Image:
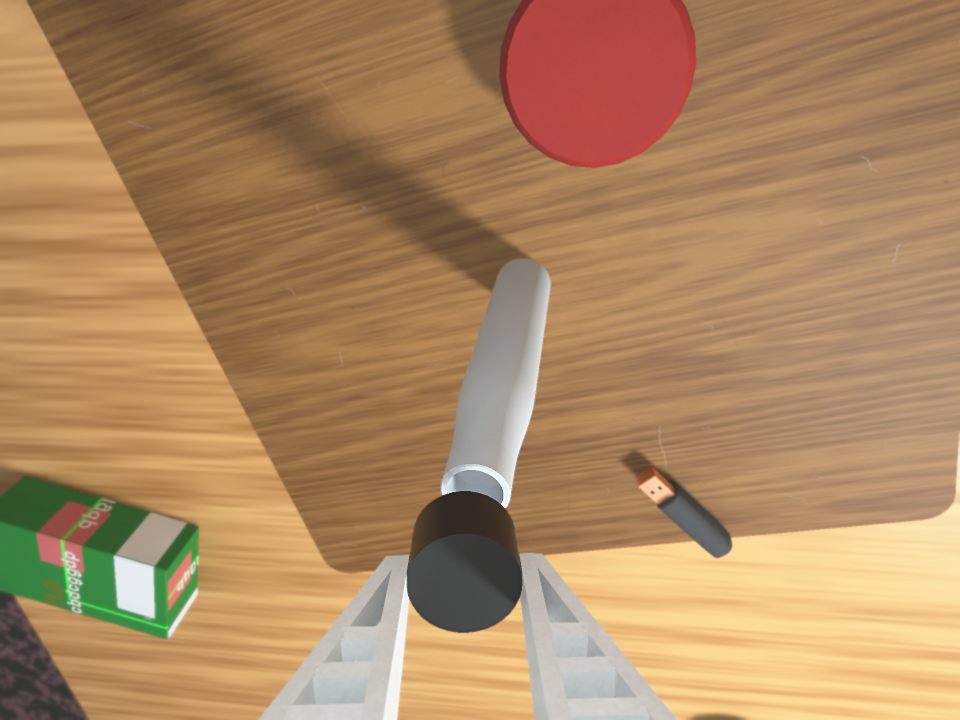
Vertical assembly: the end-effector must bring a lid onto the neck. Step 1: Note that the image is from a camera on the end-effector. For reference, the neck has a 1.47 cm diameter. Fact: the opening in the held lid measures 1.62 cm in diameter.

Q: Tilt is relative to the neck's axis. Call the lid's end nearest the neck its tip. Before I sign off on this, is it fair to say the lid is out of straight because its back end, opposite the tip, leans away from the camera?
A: No
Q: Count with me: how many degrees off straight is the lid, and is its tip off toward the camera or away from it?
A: 15 degrees, away from the camera.
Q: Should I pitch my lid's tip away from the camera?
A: No.
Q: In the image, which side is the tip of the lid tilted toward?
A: Left
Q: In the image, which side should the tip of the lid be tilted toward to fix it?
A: Right
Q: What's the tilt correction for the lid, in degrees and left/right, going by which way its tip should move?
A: 7° right
